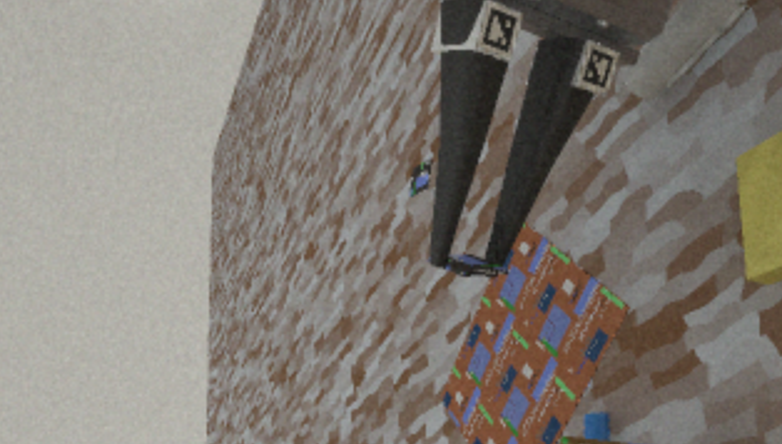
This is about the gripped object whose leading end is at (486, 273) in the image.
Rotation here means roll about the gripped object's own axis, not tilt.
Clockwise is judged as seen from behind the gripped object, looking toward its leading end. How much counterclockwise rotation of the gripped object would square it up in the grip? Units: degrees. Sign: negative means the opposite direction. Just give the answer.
11.4
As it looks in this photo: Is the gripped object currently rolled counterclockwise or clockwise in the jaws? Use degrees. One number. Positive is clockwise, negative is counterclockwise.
-11.4
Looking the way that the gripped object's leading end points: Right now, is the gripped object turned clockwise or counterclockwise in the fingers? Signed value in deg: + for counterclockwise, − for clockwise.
-11.4
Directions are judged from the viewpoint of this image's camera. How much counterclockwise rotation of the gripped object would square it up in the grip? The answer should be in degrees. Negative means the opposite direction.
-11.4
